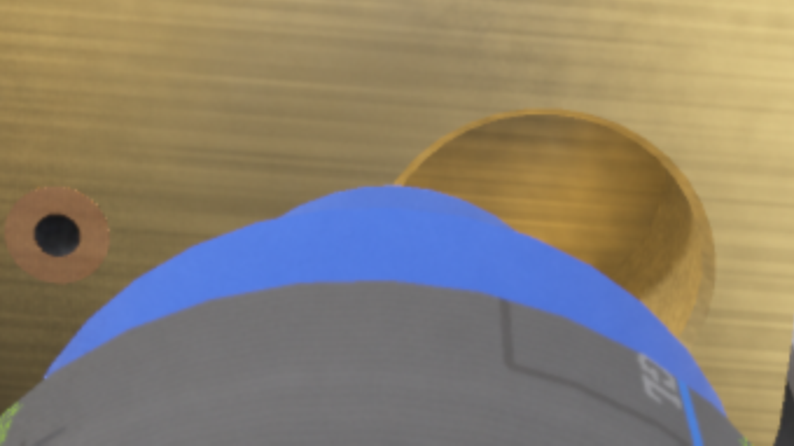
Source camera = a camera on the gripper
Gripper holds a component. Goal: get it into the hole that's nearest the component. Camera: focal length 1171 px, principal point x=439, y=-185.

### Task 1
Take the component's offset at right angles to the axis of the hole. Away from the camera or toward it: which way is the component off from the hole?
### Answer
toward

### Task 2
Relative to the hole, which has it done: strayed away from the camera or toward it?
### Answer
toward

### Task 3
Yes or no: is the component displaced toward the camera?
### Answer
Yes

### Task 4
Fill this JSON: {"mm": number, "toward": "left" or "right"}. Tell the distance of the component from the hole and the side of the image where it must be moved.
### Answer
{"mm": 12.4, "toward": "right"}

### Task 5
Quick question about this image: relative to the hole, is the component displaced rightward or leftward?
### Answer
It's displaced leftward.
